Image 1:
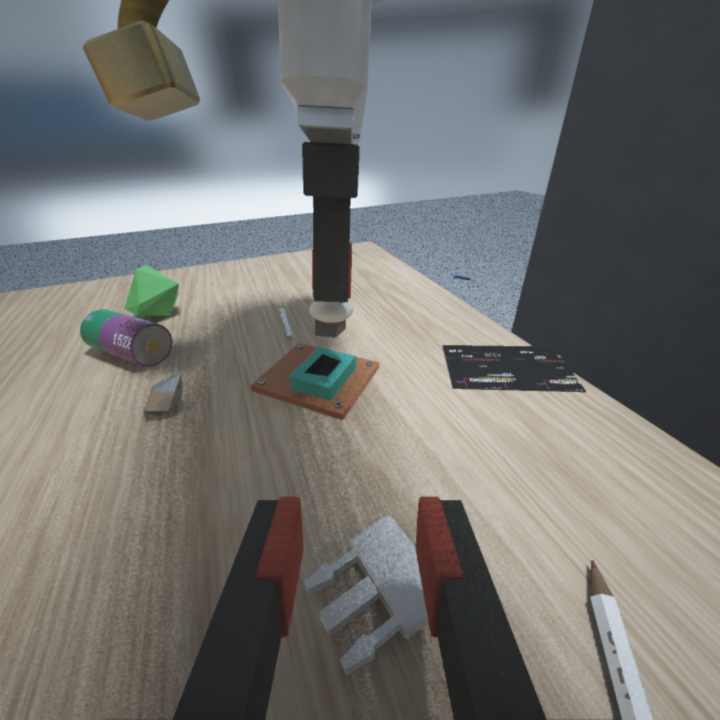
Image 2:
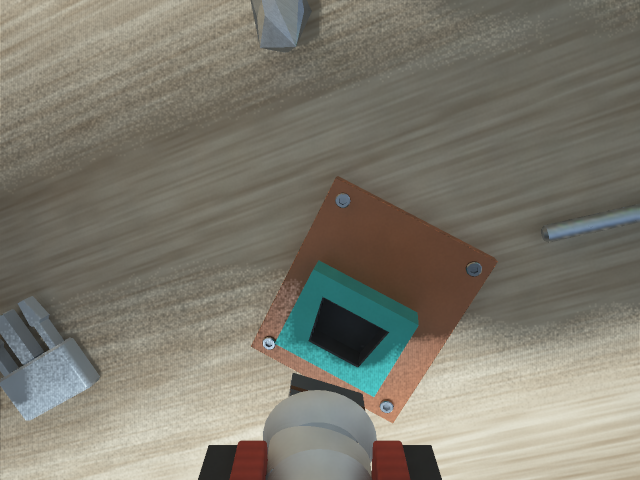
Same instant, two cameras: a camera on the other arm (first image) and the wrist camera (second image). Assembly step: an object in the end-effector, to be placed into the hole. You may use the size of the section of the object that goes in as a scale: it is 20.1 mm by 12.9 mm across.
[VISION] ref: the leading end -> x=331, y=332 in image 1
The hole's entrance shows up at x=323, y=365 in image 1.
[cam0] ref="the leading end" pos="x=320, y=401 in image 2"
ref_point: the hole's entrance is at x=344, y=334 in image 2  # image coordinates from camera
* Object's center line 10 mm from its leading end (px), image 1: x=331, y=316
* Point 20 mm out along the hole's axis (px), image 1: x=321, y=340
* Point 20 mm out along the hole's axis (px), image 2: x=336, y=364
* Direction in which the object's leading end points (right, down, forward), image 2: [0.00, -0.31, 0.95]
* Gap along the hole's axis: 2.8 cm
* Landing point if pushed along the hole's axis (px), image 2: x=333, y=354
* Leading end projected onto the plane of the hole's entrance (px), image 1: x=334, y=368
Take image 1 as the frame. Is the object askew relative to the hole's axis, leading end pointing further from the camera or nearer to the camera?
Nearer
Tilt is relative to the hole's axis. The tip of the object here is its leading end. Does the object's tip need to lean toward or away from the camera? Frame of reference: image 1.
It needs to lean away from the camera.
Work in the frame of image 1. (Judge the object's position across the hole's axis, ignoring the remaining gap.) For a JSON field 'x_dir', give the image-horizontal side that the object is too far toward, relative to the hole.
right
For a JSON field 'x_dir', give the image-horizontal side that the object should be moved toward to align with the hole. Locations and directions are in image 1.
left
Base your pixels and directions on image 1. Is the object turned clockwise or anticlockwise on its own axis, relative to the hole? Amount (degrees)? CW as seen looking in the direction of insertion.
Anticlockwise, 7°
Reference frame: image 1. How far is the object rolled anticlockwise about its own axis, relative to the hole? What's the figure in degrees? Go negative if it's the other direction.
+7
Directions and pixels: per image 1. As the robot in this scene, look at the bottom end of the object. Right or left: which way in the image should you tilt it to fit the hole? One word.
right
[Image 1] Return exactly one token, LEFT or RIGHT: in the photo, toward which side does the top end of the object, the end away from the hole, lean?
RIGHT
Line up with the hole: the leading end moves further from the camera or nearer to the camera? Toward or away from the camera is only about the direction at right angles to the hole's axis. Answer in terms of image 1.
Further
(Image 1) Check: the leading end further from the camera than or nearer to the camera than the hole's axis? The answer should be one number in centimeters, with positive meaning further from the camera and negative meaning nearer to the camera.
-0.4
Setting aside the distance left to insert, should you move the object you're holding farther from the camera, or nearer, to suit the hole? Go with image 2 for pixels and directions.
Nearer
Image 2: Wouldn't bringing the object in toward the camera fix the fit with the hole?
Yes
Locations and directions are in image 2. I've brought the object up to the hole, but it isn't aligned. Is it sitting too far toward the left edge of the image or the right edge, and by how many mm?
The left edge, 2 mm
